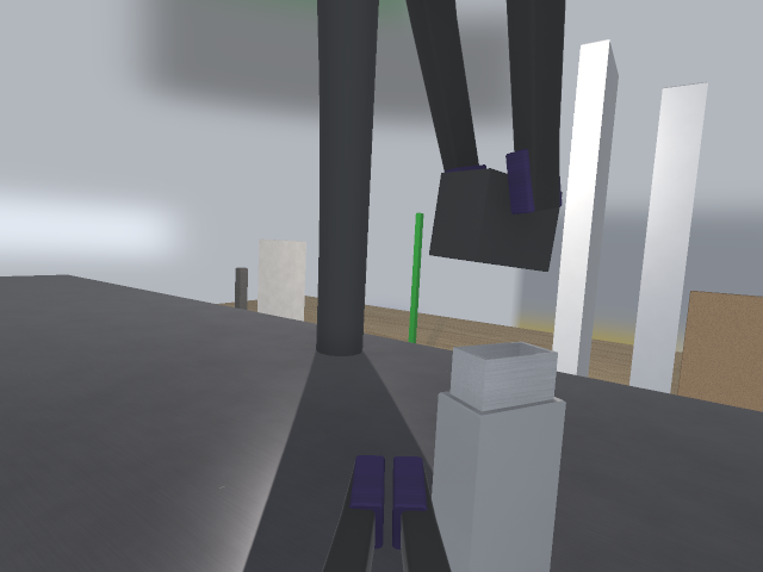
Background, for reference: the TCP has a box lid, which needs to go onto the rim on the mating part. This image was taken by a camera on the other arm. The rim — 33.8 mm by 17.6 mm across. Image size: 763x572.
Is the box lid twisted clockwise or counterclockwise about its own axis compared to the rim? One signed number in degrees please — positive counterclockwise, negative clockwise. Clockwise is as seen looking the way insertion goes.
7.4
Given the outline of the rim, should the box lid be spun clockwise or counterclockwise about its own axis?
clockwise
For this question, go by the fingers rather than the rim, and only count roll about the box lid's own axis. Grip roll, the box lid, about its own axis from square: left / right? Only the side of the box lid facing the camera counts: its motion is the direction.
right
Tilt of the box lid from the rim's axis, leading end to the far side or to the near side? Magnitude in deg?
near side, 1.8°
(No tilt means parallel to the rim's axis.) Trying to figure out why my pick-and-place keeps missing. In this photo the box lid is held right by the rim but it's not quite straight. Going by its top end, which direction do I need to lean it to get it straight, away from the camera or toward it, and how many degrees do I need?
Toward the camera, 1.8°
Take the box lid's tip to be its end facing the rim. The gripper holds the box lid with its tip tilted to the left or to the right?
The tip is tilted to the left.
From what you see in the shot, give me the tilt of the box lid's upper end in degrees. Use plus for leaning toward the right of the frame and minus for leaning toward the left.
4.8°
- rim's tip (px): (505, 349)
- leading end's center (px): (489, 263)
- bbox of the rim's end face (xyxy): [453, 341, 558, 359]
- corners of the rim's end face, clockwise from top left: (453, 347), (521, 341), (558, 352), (485, 359)
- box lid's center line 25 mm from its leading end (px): (500, 193)
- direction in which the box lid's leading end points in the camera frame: [-0.14, 0.99, 0.09]
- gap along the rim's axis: 31 mm
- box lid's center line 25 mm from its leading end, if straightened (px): (494, 193)
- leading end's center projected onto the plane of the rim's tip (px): (483, 347)
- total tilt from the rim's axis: 5.2°
